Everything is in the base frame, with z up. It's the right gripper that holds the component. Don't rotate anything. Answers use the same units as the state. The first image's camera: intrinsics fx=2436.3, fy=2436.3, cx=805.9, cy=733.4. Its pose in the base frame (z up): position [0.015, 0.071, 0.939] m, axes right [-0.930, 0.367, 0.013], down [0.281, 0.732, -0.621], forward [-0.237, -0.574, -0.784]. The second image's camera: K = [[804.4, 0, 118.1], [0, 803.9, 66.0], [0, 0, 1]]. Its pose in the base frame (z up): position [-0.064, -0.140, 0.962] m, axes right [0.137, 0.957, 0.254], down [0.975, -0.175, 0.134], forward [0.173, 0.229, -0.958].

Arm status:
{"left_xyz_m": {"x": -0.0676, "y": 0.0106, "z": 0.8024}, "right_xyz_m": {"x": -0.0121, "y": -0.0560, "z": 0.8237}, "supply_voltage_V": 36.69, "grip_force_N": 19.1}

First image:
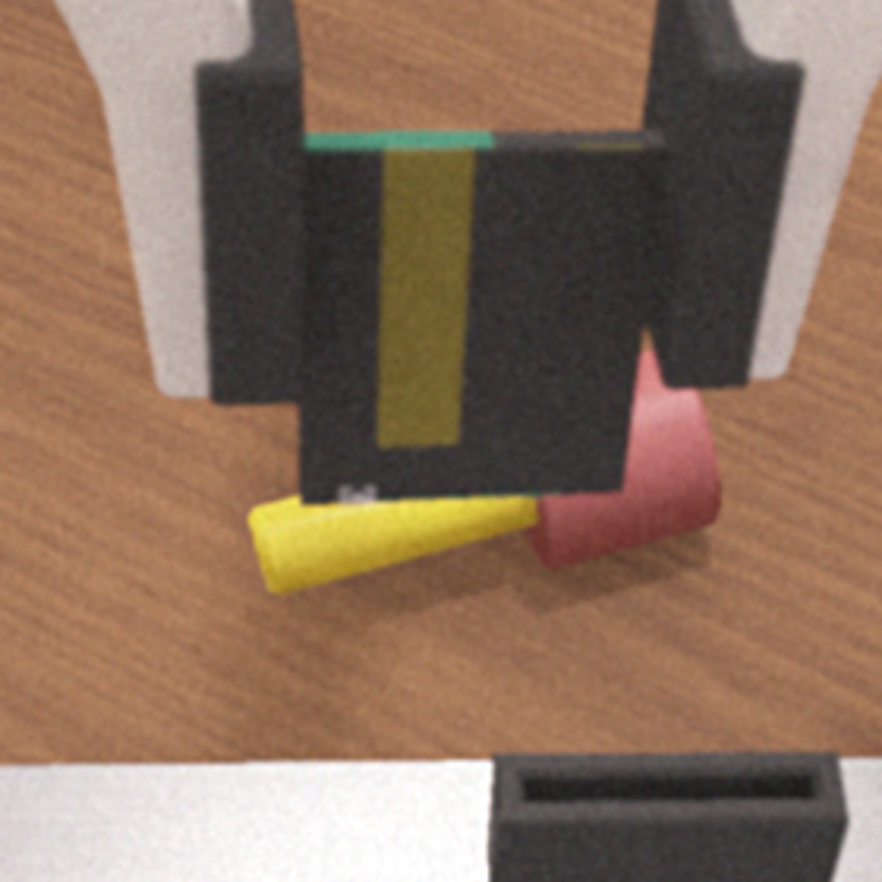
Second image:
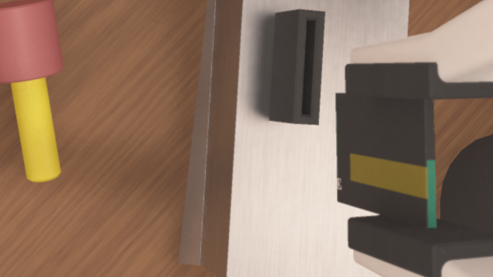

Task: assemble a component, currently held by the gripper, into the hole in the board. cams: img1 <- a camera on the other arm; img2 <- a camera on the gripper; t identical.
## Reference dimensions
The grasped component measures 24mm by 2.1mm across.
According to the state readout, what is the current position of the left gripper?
{"x": -0.0676, "y": 0.0106, "z": 0.8024}
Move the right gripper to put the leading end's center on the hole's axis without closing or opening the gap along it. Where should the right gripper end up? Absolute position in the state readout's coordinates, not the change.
{"x": -0.0280, "y": -0.0453, "z": 0.8211}
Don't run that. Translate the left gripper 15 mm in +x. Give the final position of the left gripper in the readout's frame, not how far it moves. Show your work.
Now at {"x": -0.0676, "y": 0.0106, "z": 0.8024}
Move by {"x": 0.0150, "y": 0.0000, "z": 0.0000}
x: -0.0676 + 0.0150 = -0.0526
y: 0.0106 + 0.0000 = 0.0106
z: 0.8024 + 0.0000 = 0.8024
Answer: {"x": -0.0526, "y": 0.0106, "z": 0.8024}
